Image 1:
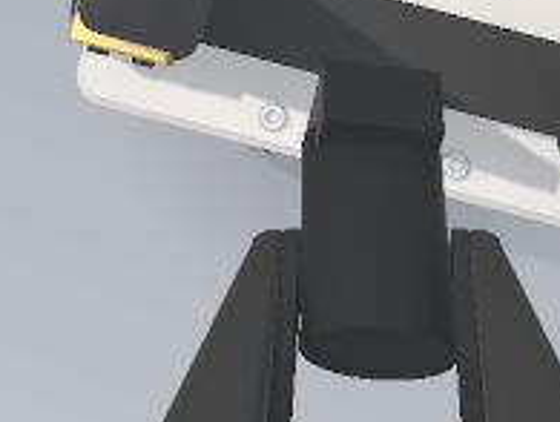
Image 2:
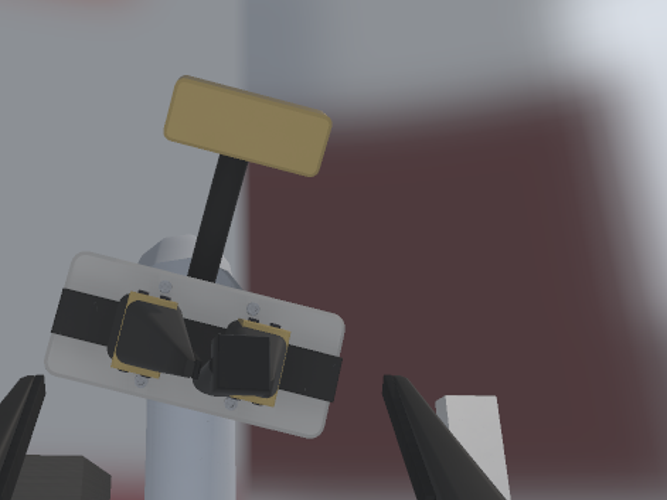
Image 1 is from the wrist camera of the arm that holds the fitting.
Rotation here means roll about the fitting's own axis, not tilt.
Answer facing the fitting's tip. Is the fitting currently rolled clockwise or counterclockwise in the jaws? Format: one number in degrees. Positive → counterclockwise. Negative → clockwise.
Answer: +11
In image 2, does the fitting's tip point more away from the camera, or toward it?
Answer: Toward
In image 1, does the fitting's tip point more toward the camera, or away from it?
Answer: Away
